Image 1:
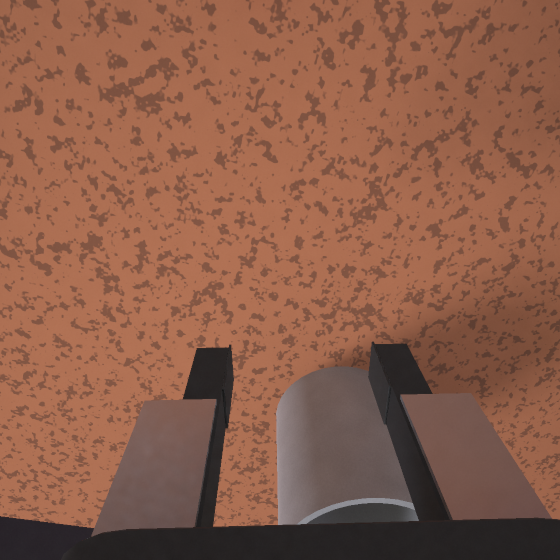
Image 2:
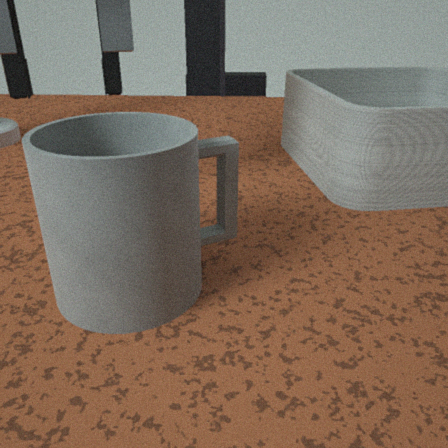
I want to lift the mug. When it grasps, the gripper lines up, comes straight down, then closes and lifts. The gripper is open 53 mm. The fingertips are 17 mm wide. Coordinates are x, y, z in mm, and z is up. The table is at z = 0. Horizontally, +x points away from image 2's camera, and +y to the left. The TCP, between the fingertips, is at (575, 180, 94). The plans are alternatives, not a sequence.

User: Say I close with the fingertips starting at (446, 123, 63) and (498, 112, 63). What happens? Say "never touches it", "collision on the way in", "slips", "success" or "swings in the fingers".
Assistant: collision on the way in

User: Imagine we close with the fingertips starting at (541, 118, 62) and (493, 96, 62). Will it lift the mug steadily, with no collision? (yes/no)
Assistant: no

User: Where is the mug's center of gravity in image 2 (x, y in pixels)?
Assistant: (134, 225)

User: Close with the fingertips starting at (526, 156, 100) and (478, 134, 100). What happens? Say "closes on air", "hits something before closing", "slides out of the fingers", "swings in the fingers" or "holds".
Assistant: closes on air

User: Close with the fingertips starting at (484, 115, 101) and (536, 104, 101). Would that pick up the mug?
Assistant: No.
